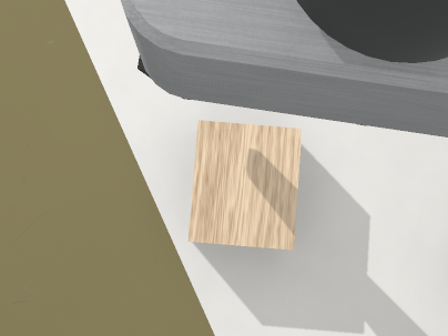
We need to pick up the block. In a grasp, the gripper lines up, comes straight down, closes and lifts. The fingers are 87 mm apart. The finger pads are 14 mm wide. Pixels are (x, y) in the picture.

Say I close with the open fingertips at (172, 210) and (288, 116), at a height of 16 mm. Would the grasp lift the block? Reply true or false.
false
